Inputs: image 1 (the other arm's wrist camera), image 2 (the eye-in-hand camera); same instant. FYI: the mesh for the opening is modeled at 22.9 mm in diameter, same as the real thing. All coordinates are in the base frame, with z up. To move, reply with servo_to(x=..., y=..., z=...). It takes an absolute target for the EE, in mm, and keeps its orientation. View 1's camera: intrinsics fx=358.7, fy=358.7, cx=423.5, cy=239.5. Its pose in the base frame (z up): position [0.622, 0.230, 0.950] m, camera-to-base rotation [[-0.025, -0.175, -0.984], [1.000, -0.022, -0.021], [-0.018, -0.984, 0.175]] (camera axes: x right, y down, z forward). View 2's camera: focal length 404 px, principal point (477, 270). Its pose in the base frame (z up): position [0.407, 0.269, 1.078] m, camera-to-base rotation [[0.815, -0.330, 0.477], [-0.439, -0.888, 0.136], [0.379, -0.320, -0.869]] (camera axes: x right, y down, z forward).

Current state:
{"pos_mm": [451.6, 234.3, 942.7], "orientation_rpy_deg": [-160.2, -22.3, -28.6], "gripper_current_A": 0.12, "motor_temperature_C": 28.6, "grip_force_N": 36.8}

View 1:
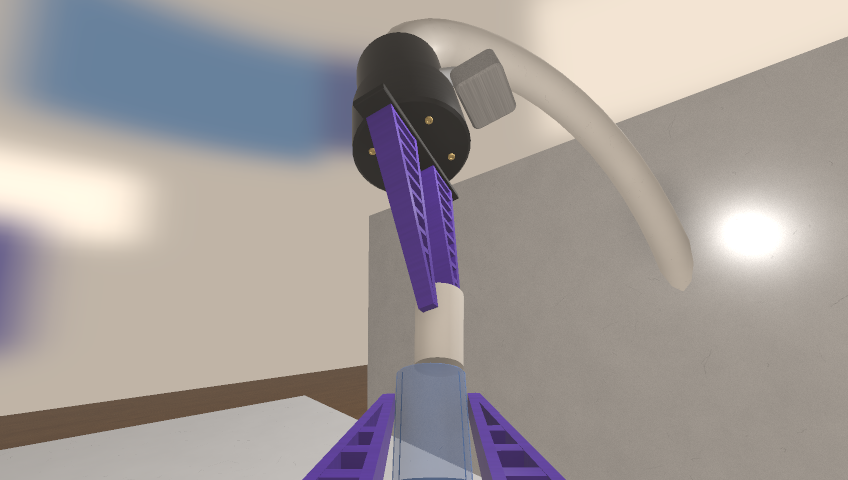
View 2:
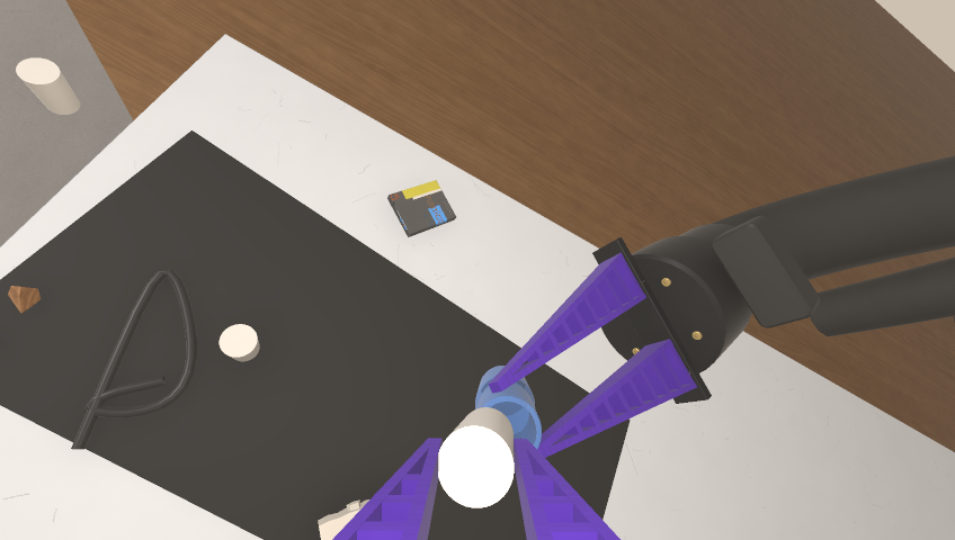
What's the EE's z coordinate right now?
942.7 mm

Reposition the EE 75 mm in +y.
servo_to(x=451.6, y=309.3, z=942.7)
